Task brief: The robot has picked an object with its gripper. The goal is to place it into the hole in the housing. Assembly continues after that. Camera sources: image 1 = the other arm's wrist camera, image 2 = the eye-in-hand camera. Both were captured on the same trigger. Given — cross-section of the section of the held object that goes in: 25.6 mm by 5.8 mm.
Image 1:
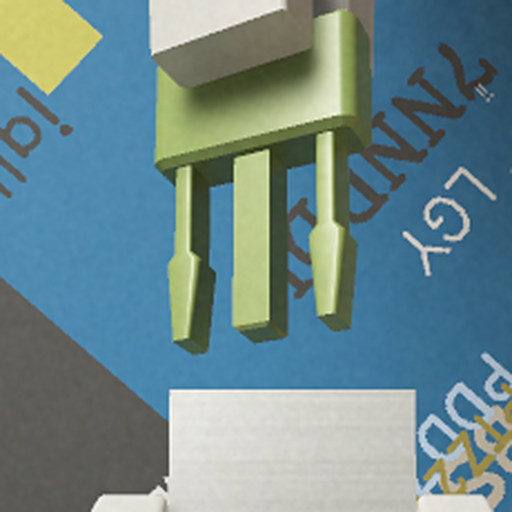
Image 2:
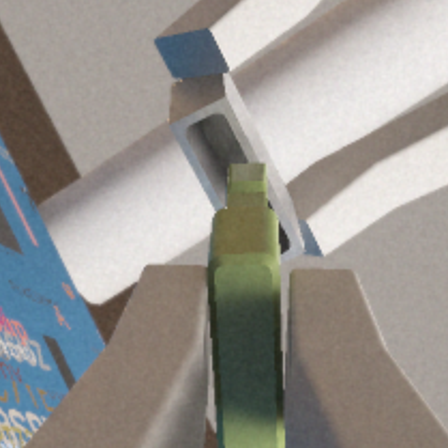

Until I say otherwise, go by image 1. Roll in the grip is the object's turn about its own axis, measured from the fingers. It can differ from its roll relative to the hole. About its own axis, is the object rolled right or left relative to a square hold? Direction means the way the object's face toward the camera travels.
Right
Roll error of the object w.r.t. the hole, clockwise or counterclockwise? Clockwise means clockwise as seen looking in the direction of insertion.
Clockwise
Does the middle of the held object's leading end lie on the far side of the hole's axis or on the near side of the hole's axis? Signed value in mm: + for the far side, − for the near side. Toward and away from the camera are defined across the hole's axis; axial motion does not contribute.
+1
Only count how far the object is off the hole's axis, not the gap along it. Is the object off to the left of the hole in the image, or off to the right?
It's off to the left.
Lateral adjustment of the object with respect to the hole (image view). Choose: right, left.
Right
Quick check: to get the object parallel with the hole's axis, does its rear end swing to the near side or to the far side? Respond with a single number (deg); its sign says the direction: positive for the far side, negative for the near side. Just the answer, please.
-4
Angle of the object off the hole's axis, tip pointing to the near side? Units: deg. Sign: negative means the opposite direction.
+4
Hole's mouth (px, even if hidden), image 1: [292, 400]
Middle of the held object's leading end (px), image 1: [260, 335]
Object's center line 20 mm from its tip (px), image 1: [261, 192]
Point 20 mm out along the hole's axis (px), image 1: [292, 250]
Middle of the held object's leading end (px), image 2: [250, 231]
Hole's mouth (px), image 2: [239, 190]
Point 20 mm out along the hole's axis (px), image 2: [245, 236]
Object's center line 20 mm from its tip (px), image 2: [249, 288]
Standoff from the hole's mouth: 9 mm
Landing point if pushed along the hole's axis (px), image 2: [247, 212]
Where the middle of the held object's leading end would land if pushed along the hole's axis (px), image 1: [260, 401]
